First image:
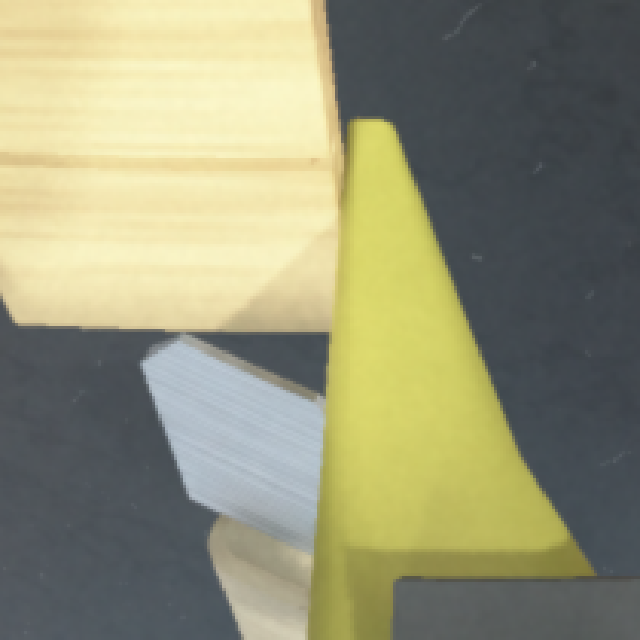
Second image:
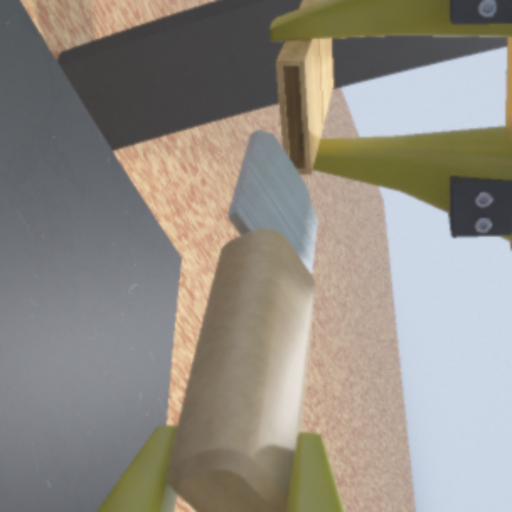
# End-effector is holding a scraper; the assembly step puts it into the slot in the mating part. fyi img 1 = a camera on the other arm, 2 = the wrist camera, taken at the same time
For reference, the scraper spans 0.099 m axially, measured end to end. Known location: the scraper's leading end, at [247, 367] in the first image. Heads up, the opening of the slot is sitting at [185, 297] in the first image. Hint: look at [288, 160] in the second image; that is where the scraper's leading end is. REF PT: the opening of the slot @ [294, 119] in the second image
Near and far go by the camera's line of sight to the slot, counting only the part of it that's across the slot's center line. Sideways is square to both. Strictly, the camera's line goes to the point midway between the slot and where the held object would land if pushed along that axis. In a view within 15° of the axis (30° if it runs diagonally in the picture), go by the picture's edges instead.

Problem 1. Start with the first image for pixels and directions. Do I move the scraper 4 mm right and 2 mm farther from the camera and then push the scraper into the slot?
Not yet. That move goes the wrong way. Tilt the scraper's back end 3 degrees farther from the camera, pivoting on its tip. Turn it 26 degrees clockwise, as seen from its back end. Move the scraper 4 mm left and 2 mm farther from the camera. Then push it straight in.
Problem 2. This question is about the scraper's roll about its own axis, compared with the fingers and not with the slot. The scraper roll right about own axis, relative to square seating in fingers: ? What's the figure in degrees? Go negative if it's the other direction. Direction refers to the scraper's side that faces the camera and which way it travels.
-26
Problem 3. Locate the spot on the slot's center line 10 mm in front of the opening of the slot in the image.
[201, 348]
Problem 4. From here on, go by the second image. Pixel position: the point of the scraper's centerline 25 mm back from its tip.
[277, 219]
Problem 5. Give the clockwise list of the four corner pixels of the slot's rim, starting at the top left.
[282, 66], [298, 66], [305, 169], [290, 169]
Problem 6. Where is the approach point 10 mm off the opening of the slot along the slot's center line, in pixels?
[288, 139]
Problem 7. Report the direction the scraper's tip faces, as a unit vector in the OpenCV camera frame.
[-0.04, -0.57, 0.82]
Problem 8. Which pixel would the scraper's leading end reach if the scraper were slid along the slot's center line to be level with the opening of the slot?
[296, 134]
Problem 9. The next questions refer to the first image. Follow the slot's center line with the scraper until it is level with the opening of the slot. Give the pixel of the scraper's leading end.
[228, 301]
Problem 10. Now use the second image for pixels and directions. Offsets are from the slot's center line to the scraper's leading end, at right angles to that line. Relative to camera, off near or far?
Far
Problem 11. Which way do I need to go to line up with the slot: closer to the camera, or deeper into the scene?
Closer to the camera.
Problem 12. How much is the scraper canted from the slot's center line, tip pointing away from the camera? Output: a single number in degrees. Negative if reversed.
1
